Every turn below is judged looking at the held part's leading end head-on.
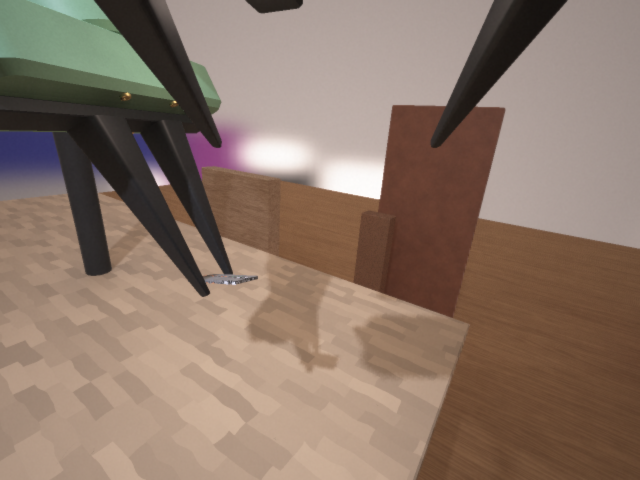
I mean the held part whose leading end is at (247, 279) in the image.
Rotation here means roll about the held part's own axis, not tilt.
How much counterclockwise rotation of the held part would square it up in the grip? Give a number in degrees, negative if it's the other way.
18
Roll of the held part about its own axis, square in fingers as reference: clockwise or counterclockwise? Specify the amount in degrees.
Clockwise, 18°
